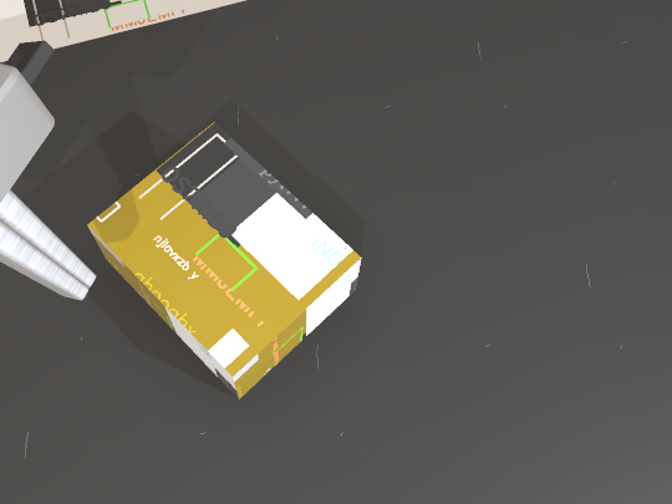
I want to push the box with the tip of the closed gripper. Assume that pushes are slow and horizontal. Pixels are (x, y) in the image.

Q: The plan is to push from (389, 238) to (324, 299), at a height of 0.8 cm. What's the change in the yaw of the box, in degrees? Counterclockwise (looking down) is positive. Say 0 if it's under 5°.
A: -20
